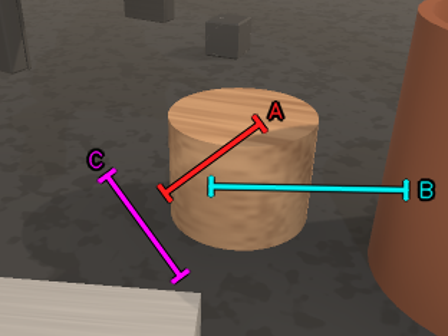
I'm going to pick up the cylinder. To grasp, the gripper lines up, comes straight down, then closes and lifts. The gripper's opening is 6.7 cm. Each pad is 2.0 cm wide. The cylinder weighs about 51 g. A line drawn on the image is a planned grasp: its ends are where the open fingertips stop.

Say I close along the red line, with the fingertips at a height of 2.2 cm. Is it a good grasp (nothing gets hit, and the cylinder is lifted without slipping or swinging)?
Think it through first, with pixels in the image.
Open fingertips: (164, 193) and (259, 123)
Way in: clear.
The fingers overlap it by 1.8 cm from their tips.
Width at the pads: 5.1 cm
Once gripped, the pads press on it head-on.
Weight: about 51 g
Center of mass: (240, 164), 0.9 cm horizontally from the middle of where it's gripped
The pads can hold that.
Answer: Yes
